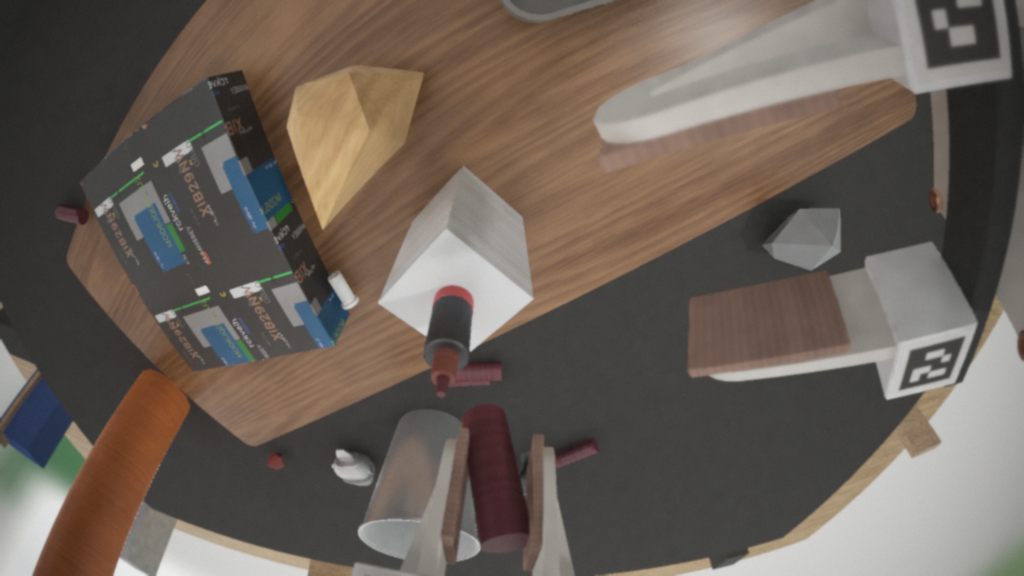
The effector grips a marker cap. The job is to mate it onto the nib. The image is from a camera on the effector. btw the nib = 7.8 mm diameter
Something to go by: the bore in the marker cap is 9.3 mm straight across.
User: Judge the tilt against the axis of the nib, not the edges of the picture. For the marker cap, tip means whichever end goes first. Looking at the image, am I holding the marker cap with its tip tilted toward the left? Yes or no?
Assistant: Yes

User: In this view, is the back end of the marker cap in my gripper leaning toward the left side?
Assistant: No

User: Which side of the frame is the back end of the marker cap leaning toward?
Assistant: Right

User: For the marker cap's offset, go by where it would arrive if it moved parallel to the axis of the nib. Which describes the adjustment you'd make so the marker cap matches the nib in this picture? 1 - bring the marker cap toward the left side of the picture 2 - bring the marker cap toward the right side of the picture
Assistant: 1

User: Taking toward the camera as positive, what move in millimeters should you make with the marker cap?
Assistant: 3 mm
